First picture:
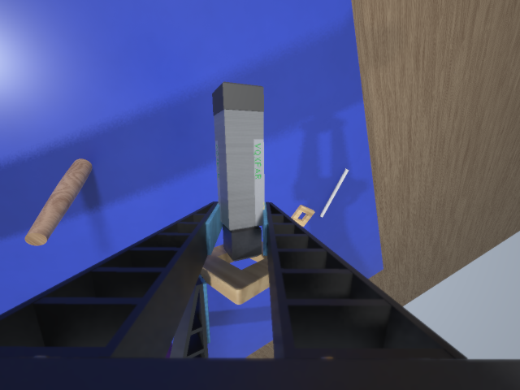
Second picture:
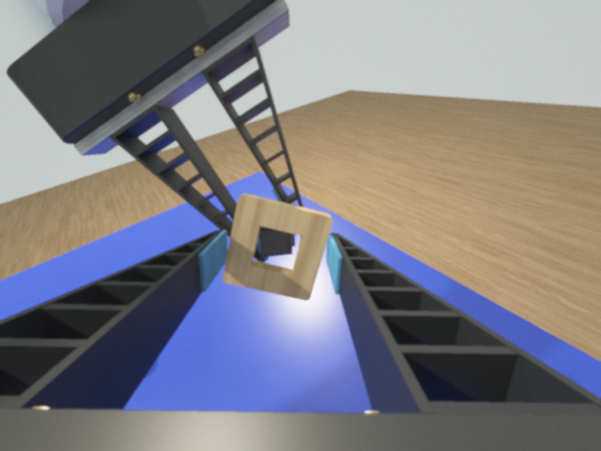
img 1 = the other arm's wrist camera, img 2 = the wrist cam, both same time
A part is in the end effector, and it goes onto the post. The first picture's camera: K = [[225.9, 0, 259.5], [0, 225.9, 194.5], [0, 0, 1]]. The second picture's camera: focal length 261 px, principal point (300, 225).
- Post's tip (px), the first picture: (242, 254)
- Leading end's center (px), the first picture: (243, 256)
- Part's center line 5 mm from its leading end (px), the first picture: (243, 265)
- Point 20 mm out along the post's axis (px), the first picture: (243, 288)
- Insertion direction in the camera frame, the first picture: [-0.02, -0.98, -0.19]
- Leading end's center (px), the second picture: (277, 246)
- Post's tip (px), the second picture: (274, 242)
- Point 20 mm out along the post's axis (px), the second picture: (271, 257)
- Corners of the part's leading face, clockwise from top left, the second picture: (242, 192), (332, 214), (308, 294), (225, 275)
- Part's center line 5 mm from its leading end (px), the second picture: (276, 249)
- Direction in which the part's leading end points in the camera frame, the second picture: [-0.01, -0.25, 0.97]
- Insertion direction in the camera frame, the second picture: [-0.01, -0.25, 0.97]
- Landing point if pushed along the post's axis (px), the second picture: (277, 244)
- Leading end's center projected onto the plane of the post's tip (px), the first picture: (243, 252)

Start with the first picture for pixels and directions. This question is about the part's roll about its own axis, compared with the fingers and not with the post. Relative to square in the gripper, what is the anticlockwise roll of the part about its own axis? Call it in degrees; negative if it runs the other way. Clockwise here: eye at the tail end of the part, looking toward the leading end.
-13

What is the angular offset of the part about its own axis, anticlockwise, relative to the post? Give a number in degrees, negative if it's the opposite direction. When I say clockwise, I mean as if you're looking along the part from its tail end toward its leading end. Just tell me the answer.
-20

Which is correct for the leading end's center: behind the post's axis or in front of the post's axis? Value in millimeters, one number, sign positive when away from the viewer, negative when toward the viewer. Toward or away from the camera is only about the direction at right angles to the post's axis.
2
